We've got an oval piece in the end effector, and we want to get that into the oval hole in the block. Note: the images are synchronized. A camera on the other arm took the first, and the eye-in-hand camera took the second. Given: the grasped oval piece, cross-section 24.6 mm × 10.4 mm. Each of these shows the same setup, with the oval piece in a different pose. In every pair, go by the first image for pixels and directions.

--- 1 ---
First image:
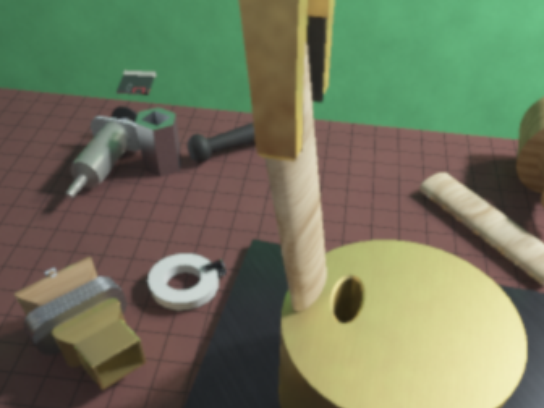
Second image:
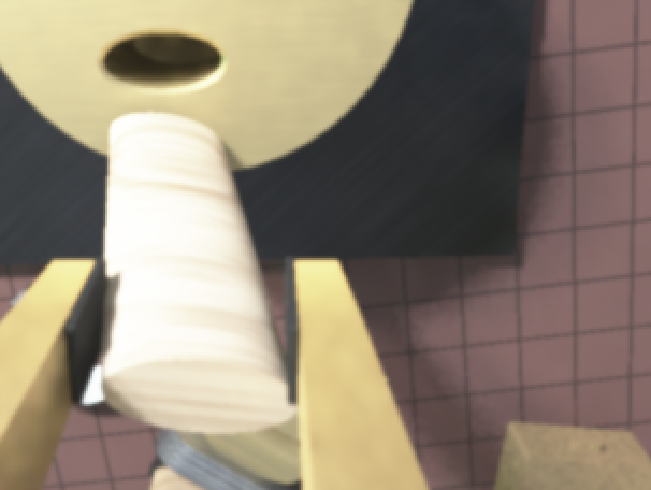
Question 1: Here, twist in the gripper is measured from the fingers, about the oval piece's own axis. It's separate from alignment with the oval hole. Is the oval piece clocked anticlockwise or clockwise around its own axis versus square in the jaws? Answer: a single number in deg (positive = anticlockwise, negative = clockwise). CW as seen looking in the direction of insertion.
-13
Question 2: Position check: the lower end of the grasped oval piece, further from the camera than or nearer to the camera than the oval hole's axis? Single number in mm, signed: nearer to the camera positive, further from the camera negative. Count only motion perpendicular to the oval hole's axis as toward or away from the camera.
-1
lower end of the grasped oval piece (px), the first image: (309, 287)
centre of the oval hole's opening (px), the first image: (347, 298)
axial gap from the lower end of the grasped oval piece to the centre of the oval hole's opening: 2 mm

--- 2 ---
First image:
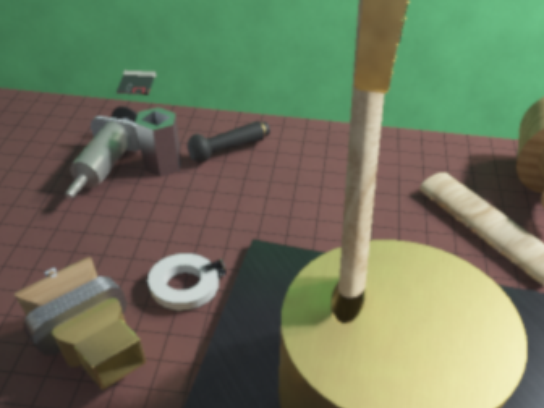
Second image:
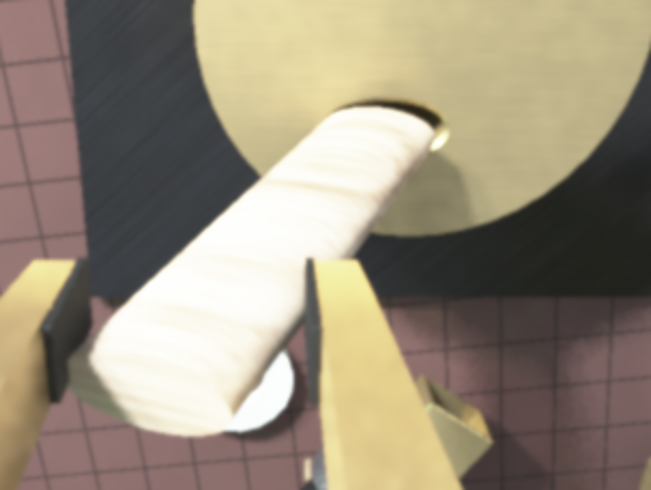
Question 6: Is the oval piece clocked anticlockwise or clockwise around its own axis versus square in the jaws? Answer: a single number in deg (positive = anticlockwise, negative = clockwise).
1
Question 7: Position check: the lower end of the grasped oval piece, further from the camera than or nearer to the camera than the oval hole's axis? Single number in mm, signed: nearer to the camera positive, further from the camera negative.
-2
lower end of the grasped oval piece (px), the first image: (351, 285)
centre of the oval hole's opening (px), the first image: (347, 298)
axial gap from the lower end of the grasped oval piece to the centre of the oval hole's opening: 6 mm

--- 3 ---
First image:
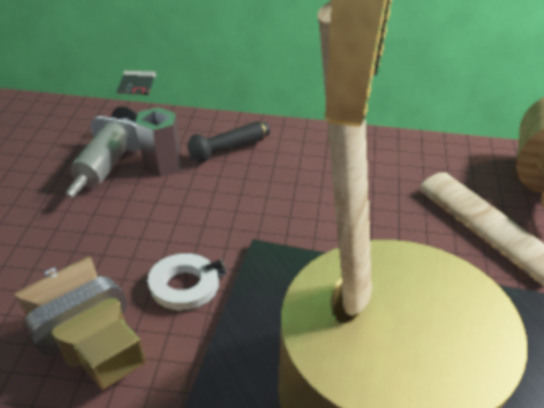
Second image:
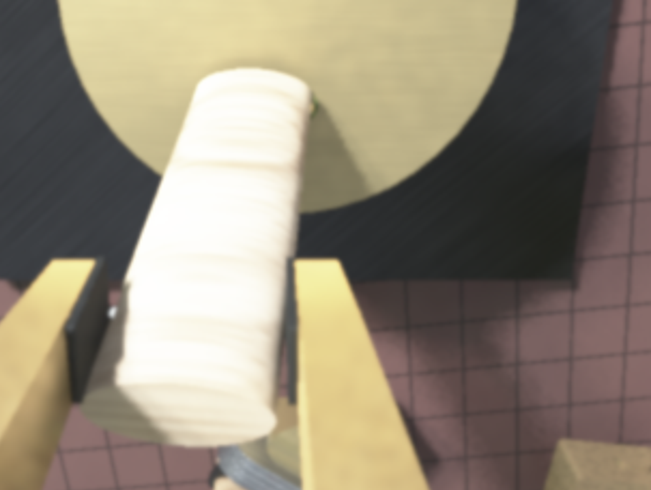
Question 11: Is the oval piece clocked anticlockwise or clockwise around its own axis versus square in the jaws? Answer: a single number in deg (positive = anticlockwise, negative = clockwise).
-1
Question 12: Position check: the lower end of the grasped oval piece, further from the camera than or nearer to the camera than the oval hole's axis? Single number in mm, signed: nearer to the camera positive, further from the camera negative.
0
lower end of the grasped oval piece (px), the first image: (357, 294)
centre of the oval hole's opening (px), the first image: (347, 298)
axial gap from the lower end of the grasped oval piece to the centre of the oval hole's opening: 4 mm
